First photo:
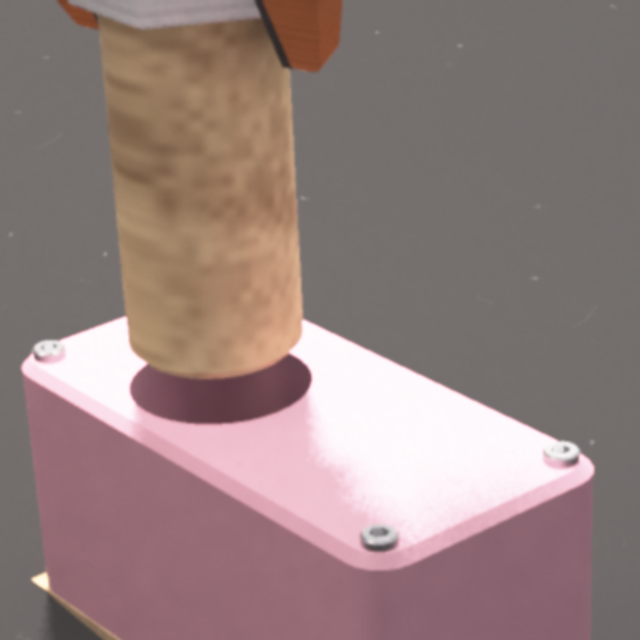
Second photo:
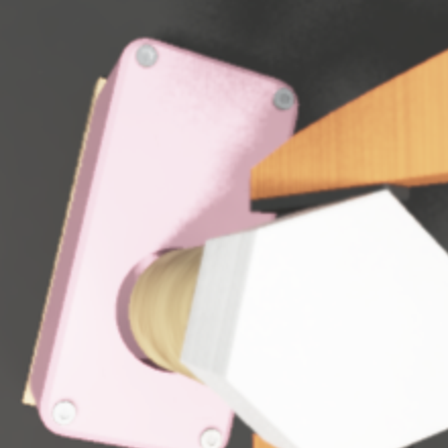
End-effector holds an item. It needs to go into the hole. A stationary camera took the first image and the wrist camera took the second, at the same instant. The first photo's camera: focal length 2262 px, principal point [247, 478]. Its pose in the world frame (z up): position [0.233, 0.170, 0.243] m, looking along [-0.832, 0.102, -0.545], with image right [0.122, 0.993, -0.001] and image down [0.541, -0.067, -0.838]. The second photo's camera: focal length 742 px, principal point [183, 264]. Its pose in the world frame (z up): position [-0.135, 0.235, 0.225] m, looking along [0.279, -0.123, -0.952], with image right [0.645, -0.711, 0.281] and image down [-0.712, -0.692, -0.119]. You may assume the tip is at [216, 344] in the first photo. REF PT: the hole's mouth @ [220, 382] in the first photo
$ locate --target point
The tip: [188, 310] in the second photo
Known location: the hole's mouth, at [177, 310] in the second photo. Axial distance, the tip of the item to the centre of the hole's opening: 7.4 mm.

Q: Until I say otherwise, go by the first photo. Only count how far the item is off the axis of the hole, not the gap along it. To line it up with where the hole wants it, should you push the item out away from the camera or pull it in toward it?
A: Push out
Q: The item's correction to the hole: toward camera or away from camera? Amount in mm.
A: Away from camera, 0.8 mm.
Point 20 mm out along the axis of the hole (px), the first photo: [212, 273]
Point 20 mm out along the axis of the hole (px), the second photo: [200, 313]
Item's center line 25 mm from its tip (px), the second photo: [220, 314]
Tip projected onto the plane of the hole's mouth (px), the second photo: [180, 309]
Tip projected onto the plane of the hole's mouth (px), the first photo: [219, 384]
